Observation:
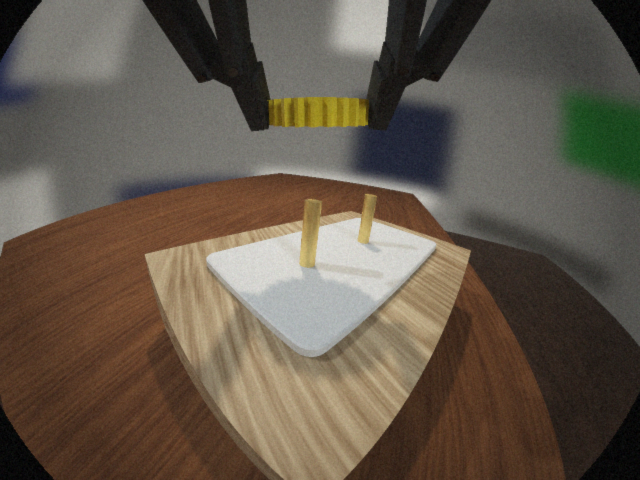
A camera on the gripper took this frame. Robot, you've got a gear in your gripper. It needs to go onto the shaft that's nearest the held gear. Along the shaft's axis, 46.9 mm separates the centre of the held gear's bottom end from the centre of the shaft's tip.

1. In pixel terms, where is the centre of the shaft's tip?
[313, 201]
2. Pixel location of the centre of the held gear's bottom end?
[318, 121]
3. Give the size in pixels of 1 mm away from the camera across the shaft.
0.3
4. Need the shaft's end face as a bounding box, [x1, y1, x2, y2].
[304, 199, 322, 203]
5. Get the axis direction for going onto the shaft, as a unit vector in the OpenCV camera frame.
[-0.11, 0.94, 0.33]
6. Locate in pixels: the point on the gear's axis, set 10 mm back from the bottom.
[318, 105]
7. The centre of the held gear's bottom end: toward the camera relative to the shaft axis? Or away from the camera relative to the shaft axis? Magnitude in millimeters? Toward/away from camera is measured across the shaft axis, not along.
Can't tell exactly from this view: somewhere between 6.0 mm toward and 7.0 mm away. I'd look again from closer, or from another side.
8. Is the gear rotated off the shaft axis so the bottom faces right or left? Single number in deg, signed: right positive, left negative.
6
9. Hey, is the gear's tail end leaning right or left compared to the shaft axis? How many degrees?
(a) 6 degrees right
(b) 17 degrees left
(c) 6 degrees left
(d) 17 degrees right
c
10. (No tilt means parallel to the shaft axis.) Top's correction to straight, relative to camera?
14° away from the camera.
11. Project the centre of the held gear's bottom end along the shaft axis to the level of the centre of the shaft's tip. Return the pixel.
[310, 200]
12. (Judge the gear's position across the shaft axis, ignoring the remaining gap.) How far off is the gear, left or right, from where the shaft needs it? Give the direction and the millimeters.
2.0 mm left
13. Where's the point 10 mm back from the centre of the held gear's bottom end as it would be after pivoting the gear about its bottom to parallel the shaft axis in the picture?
[320, 105]
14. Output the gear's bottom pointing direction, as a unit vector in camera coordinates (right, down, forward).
[0.01, 0.83, 0.55]
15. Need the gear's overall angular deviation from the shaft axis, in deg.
15 degrees
